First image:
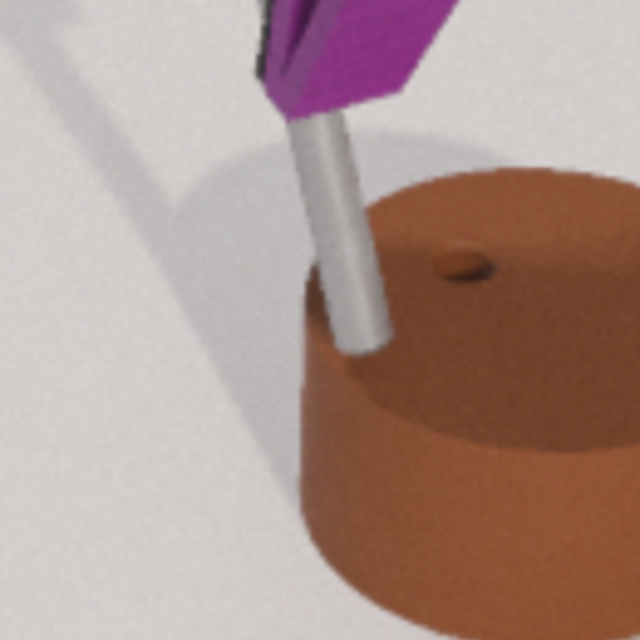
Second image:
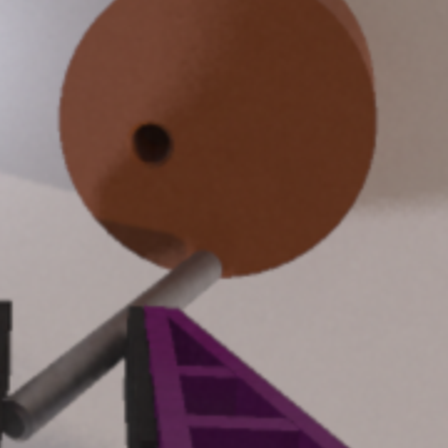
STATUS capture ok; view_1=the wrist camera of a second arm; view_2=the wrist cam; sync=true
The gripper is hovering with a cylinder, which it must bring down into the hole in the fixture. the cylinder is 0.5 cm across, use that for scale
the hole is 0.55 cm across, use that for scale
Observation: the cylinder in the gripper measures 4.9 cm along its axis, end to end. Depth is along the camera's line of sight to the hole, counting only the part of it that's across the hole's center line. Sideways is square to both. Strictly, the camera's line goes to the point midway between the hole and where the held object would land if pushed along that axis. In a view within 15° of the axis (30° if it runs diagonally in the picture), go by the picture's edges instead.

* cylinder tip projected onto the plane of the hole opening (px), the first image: (365, 366)
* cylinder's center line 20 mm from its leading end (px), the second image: (138, 320)
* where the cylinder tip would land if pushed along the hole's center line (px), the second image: (208, 260)
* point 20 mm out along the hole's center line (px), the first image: (474, 76)

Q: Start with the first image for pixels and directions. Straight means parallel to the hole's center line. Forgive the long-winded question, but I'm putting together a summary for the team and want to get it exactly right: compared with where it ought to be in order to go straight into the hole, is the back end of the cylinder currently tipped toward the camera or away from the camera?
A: Away

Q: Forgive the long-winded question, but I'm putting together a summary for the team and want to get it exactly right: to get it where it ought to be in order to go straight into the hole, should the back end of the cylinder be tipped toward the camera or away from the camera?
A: Toward
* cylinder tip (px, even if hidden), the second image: (207, 265)
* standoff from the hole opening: 2.1 mm

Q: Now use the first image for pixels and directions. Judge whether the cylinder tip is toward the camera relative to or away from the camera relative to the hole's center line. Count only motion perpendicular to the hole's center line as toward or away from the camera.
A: toward

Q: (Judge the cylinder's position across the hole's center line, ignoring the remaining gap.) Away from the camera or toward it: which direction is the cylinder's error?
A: Toward the camera.
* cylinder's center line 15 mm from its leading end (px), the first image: (330, 187)
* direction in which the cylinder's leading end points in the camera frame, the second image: [0.47, -0.40, 0.79]

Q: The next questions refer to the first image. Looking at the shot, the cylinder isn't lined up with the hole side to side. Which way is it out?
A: Left

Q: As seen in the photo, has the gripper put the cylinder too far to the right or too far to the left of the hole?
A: It has put it too far to the left.
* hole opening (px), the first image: (463, 261)
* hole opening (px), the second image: (149, 144)
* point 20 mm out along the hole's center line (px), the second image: (127, 185)
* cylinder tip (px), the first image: (366, 347)
